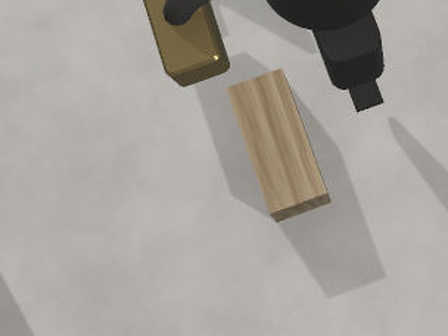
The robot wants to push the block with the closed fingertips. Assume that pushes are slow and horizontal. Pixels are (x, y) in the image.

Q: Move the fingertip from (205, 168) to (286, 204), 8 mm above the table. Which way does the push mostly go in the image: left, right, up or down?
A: right

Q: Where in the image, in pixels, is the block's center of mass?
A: (279, 145)

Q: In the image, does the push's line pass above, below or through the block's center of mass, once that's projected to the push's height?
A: Below it

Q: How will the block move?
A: It slides, and turns counterclockwise by about 15° (seen from above).
